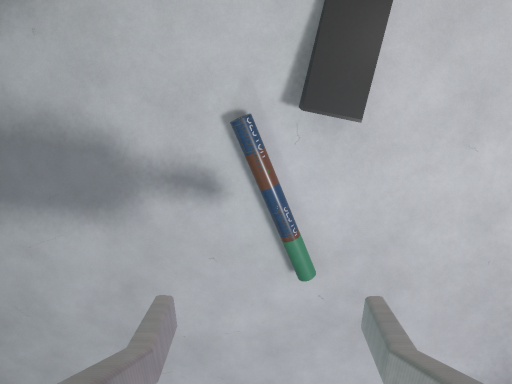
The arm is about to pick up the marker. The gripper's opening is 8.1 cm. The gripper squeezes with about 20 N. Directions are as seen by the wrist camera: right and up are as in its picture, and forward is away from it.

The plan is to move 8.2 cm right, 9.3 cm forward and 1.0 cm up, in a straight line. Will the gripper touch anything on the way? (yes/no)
no
